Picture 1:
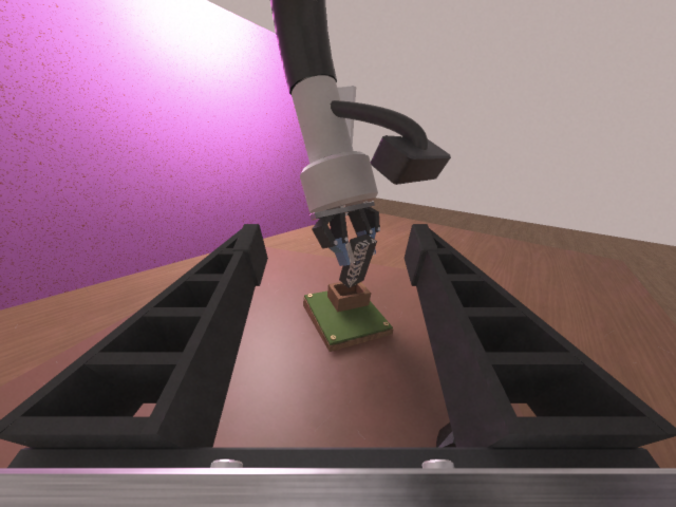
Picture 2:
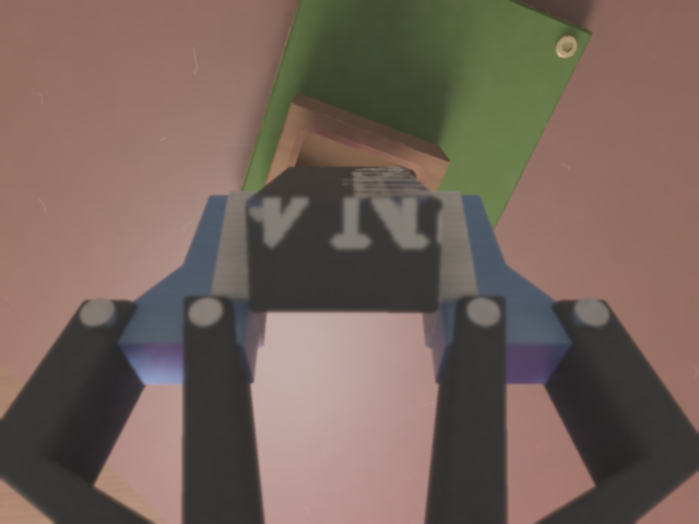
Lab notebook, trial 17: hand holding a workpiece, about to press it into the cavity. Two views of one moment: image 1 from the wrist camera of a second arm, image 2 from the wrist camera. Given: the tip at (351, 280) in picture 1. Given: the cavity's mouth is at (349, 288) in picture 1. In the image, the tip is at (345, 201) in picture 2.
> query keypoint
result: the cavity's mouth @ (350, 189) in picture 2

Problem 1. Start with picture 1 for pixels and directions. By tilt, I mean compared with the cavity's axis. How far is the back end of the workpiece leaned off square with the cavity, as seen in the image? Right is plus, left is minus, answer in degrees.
7.5°

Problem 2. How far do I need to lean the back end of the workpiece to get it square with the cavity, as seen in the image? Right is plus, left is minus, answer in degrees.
-7.5°

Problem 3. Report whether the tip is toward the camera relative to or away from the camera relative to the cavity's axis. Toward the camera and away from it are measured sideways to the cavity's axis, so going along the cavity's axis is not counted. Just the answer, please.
Away

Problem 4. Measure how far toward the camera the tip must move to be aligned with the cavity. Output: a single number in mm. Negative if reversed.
1

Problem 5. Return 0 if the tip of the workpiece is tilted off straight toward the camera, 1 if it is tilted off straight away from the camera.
1

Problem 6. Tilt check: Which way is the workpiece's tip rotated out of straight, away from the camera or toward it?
The tip is rotated 5.7° away from the camera.

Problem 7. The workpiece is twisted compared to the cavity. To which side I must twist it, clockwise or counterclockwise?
Clockwise

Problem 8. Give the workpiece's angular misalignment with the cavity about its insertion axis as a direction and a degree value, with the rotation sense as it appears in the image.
anticlockwise 20.2 deg
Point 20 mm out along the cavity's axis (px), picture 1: (351, 273)
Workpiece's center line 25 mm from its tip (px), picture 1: (356, 263)
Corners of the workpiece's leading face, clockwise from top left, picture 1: (339, 280), (354, 273), (363, 280), (348, 288)
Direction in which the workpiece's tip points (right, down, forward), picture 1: [-0.21, 0.82, 0.54]
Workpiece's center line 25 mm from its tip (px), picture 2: (344, 219)
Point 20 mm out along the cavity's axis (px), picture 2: (351, 215)
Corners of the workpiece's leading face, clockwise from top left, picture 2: (290, 169), (400, 169), (398, 232), (292, 232)
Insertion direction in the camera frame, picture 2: [0.00, -0.38, 0.92]
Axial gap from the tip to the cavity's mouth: 10 mm
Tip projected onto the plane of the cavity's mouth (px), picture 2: (345, 188)
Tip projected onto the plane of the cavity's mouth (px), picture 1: (350, 288)
